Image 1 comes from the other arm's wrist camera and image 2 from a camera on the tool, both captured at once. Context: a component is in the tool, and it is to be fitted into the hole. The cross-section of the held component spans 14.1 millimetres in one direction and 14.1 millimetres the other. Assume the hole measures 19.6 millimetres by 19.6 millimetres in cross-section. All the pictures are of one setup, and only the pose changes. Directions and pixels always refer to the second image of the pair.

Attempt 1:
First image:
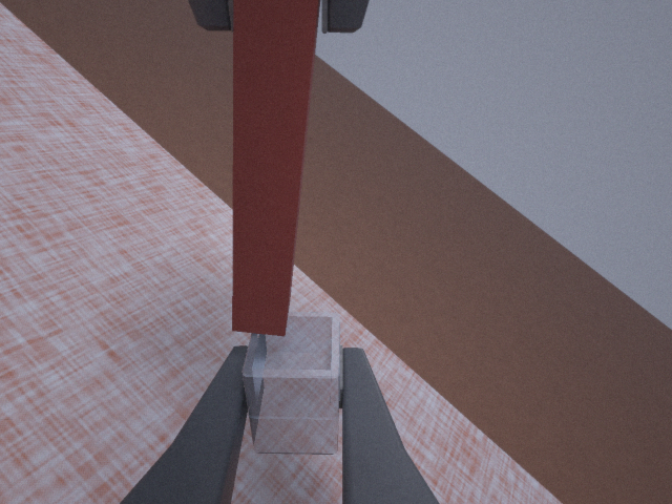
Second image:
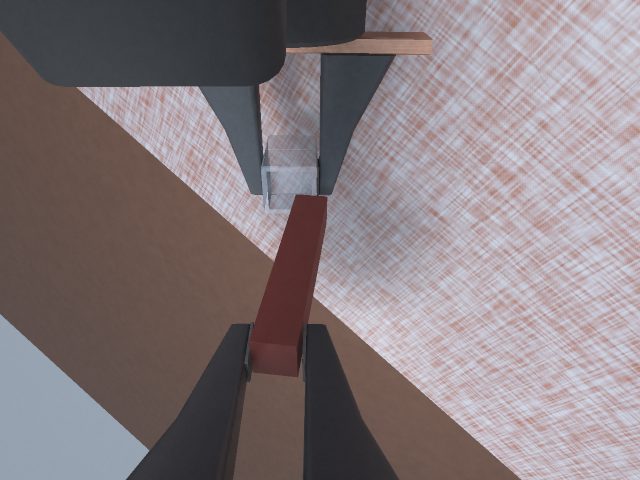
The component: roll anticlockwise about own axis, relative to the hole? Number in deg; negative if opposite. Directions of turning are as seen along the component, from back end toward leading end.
0
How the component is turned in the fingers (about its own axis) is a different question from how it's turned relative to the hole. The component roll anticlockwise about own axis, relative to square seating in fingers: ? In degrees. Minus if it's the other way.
0
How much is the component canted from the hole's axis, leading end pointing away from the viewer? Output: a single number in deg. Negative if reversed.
1
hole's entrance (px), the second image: (289, 191)
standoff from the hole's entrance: 1 mm

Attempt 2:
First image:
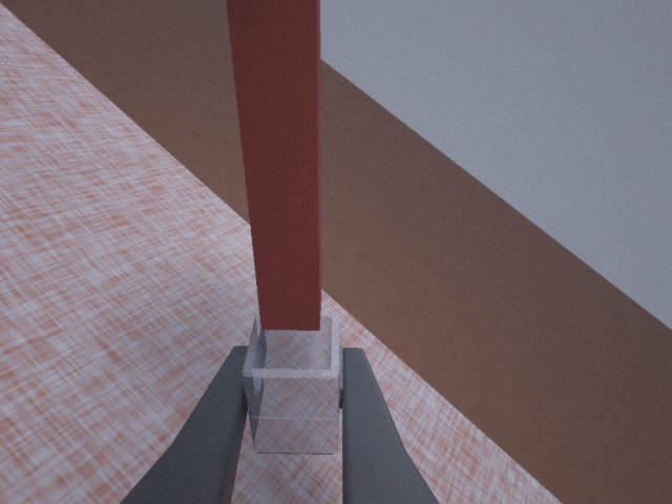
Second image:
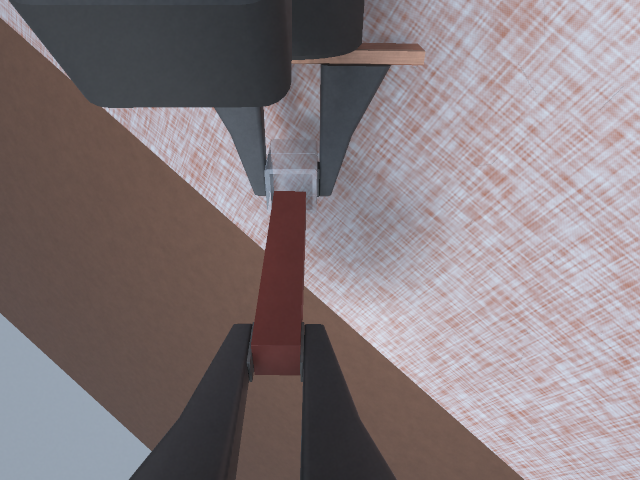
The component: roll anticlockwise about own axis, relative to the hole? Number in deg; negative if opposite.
0
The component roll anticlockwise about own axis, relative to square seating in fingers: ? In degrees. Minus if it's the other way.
0
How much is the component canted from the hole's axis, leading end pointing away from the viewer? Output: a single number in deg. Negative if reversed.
0
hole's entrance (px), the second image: (291, 192)
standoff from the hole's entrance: 10 mm

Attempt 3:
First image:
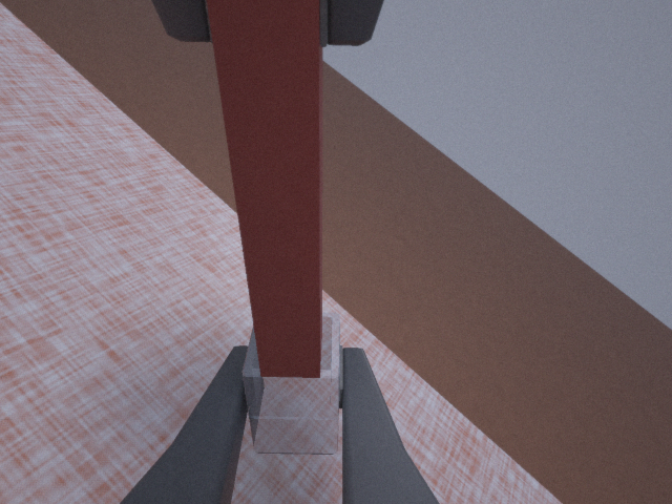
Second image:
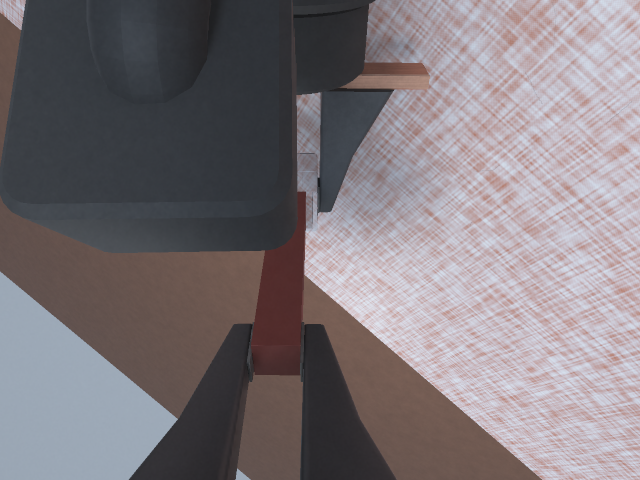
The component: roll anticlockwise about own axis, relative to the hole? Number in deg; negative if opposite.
0
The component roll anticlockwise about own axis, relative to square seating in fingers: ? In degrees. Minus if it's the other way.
0
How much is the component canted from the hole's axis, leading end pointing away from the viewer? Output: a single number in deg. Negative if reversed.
6
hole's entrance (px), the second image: (291, 212)
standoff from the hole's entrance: 3 mm

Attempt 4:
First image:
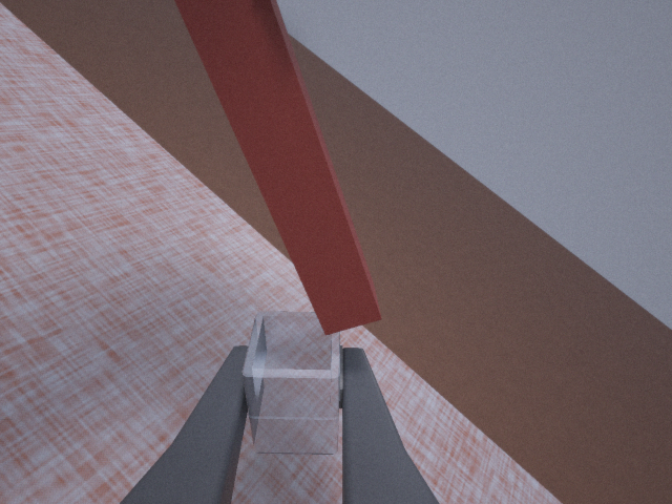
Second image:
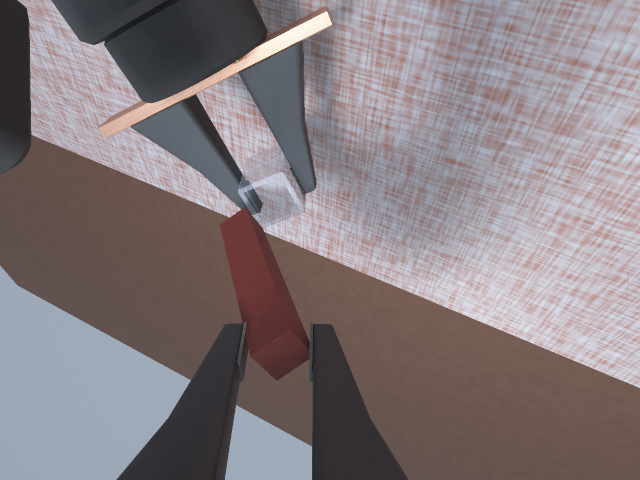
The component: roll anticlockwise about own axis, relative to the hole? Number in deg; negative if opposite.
4
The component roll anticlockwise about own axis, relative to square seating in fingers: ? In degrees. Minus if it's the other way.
31
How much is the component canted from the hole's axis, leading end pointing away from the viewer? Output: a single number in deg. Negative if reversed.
12
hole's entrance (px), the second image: (271, 201)
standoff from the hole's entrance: 11 mm
